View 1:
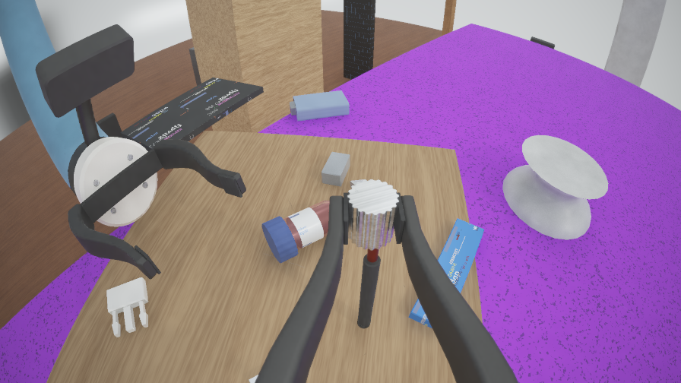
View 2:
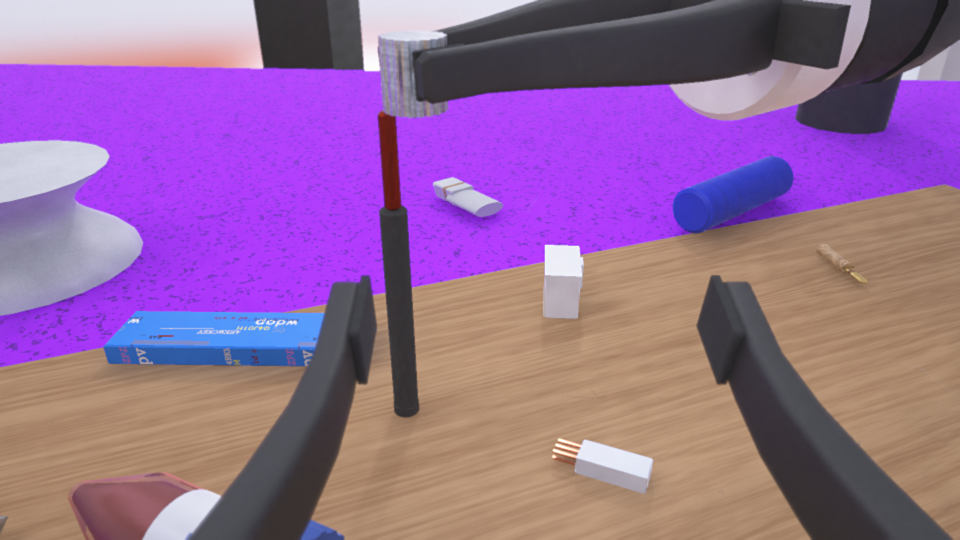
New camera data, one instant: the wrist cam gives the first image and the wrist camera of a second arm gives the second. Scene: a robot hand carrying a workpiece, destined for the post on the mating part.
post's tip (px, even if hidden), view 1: [376, 218]
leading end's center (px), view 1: [370, 231]
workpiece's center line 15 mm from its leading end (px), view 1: [372, 204]
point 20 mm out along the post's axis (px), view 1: [380, 180]
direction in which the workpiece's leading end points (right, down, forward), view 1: [0.00, 0.74, 0.67]
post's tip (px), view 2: [386, 110]
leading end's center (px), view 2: [415, 109]
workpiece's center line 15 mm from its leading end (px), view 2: [413, 52]
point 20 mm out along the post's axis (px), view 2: [381, 33]
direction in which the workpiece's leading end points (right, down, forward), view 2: [0.00, 0.89, 0.46]
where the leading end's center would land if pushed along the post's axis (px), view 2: [415, 109]
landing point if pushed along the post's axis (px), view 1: [370, 232]
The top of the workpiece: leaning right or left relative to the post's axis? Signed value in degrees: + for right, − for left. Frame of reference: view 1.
0
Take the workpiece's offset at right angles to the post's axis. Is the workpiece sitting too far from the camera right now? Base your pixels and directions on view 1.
No
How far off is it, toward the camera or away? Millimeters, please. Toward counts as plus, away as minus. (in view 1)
+7.7 mm
